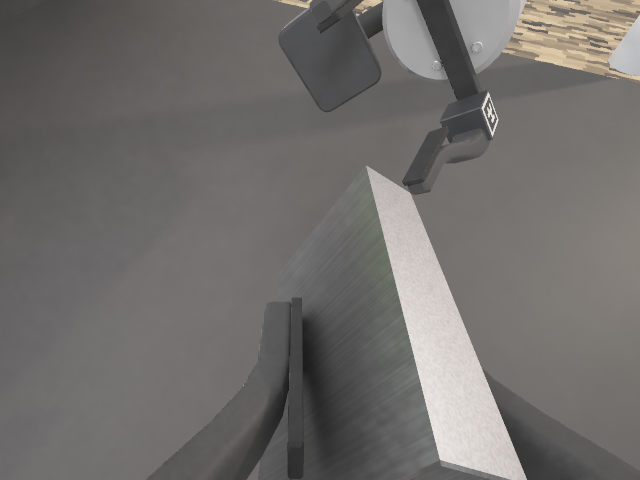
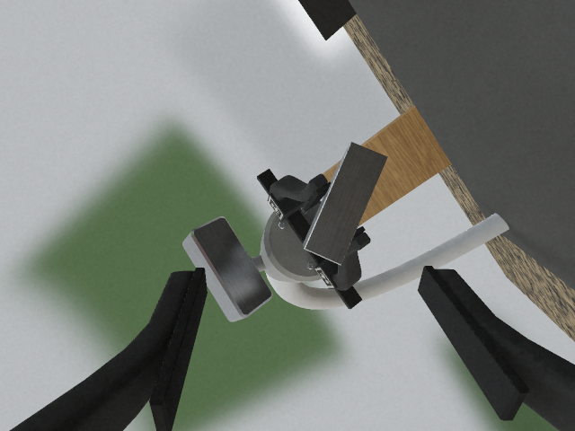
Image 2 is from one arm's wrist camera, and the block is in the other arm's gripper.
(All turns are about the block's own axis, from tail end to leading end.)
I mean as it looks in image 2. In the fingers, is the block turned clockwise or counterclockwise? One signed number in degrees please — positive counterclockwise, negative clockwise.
31.1

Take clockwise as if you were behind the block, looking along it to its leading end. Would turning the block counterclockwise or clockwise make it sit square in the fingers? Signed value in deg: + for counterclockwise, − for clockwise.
31.1

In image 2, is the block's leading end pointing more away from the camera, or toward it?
Toward

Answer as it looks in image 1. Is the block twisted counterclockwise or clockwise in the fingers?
Clockwise

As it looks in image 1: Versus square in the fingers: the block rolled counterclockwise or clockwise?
Clockwise
